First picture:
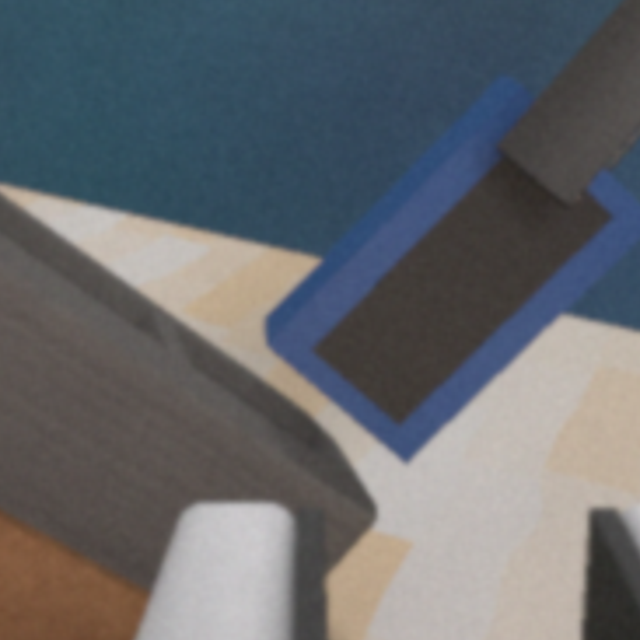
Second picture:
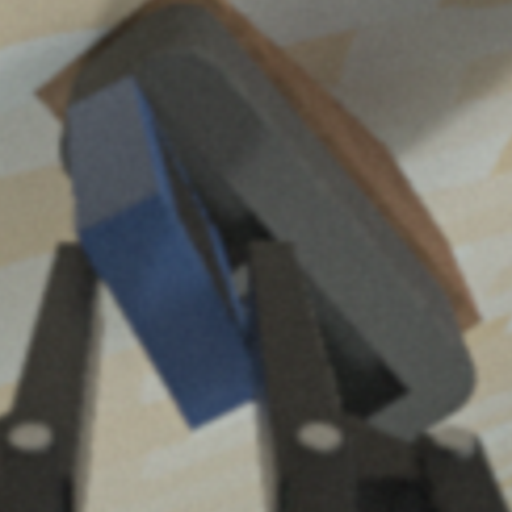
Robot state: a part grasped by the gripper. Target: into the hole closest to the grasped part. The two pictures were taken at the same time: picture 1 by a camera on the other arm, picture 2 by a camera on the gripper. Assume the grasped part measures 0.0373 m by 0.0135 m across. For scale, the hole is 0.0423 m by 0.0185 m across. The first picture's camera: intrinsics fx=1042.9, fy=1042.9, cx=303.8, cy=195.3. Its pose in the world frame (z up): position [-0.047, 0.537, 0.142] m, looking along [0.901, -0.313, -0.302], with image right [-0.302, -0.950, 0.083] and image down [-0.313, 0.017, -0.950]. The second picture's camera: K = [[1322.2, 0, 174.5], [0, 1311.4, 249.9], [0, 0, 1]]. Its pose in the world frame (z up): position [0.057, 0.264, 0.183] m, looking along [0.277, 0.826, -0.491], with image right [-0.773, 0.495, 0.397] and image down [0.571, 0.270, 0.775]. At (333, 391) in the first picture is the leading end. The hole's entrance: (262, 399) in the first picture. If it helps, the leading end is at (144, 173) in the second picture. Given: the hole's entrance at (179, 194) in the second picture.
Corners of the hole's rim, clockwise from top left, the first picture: (171, 321), (321, 428), (352, 477), (190, 365)

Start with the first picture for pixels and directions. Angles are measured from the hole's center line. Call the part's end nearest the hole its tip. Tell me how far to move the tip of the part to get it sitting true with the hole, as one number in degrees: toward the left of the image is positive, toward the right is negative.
-3.4°

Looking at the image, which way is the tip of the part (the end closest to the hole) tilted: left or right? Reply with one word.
left
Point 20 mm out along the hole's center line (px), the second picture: (179, 235)
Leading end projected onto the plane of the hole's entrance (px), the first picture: (301, 427)

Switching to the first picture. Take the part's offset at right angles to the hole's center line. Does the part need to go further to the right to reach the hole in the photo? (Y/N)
N

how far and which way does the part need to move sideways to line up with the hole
9.2 mm left

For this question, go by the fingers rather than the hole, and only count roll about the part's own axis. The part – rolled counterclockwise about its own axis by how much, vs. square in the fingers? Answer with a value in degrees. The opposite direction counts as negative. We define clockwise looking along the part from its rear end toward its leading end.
26.6
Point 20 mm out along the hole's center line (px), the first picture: (330, 322)

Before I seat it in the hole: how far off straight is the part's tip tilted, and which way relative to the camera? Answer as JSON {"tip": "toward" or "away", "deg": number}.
{"tip": "away", "deg": 5.6}

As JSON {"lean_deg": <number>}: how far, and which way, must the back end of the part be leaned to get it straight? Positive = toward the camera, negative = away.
{"lean_deg": -5.6}
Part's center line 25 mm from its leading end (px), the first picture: (423, 302)
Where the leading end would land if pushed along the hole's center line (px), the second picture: (145, 155)

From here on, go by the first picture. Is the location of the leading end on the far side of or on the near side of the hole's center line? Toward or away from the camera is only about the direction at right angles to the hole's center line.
Far side

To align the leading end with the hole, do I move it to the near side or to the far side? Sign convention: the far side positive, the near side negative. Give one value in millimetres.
-5.8
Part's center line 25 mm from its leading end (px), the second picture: (154, 218)

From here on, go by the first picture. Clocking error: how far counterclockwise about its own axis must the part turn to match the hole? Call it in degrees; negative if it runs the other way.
12.9

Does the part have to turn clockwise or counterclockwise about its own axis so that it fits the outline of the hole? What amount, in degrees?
Counterclockwise, 12.9°
